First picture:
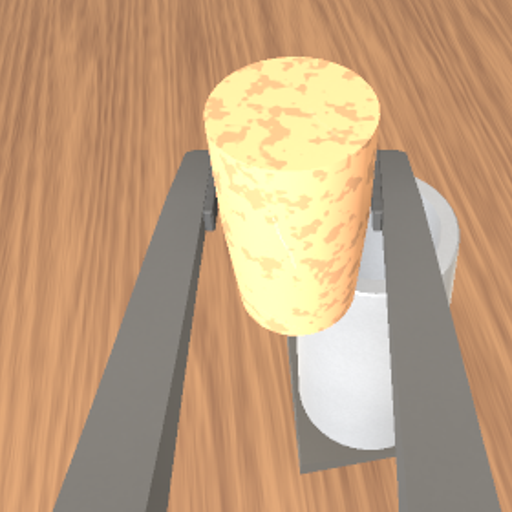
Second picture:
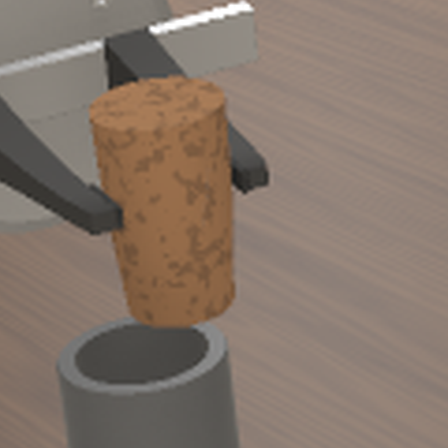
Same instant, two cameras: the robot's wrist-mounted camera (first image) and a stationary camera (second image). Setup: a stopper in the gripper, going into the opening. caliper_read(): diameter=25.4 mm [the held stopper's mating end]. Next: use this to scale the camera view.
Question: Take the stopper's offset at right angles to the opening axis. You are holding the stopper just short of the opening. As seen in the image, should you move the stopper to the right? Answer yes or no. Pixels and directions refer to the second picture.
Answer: No
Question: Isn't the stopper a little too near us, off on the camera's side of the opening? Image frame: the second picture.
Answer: No
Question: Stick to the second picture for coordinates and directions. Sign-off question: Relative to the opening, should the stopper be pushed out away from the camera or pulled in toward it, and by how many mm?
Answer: In toward the camera, 19.1 mm
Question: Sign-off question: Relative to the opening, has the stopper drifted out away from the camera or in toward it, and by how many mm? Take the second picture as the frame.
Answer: Out away from the camera, 19.1 mm
